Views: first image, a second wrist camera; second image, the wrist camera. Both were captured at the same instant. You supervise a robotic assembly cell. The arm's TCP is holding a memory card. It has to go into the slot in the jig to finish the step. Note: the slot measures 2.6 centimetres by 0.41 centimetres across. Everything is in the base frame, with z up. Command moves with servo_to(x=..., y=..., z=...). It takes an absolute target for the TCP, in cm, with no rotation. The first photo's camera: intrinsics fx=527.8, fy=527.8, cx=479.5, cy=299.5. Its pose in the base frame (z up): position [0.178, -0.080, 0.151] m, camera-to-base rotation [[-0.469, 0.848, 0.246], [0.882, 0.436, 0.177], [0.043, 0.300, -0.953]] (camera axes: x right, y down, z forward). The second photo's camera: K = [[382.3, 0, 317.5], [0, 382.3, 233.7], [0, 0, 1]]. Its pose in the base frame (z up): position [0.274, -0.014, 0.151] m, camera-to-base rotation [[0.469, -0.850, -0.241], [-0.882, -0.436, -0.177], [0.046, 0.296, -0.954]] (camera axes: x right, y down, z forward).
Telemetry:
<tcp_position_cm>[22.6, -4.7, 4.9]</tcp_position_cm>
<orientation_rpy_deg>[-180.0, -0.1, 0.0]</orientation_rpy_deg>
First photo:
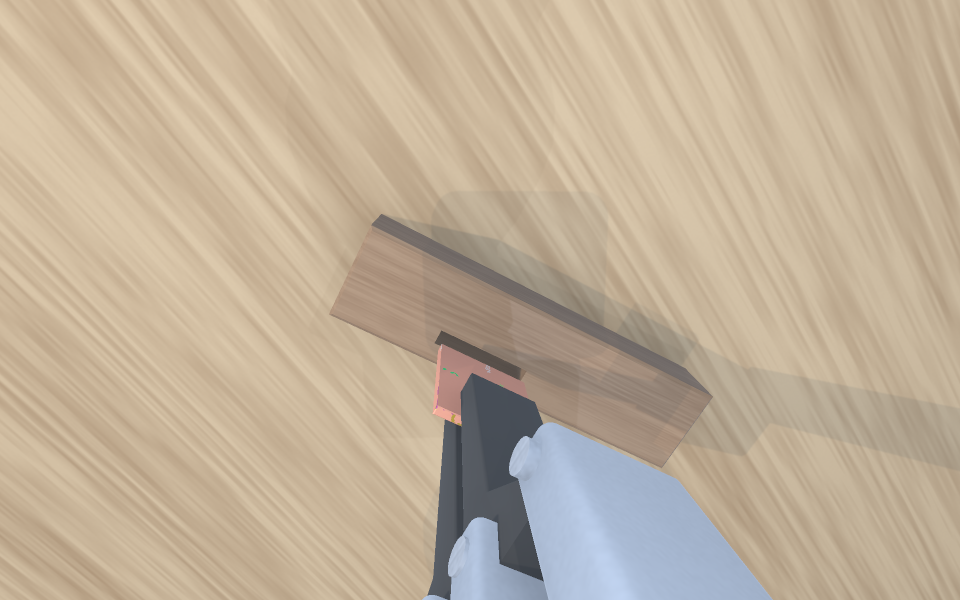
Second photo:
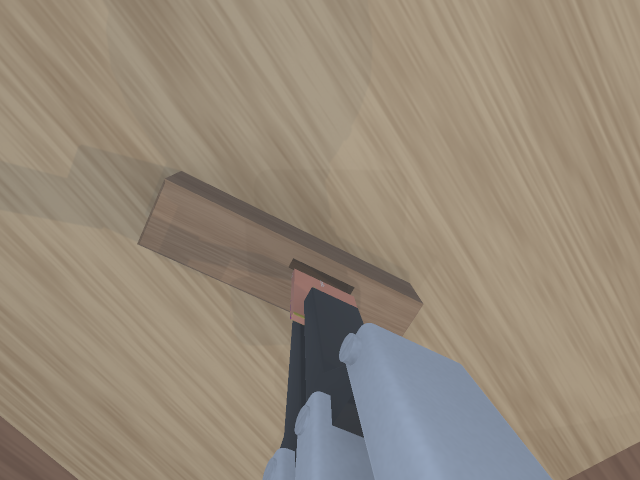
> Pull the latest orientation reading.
[-180.0, -0.1, 0.0]
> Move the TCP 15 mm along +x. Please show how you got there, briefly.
Now at [22.6, -4.7, 4.9]
Move by [1.5, 0.0, 0.0]
x: 22.6 + 1.5 = 24.1
y: -4.7 + 0.0 = -4.7
z: 4.9 + 0.0 = 4.9
Answer: servo_to(x=24.1, y=-4.7, z=4.9)
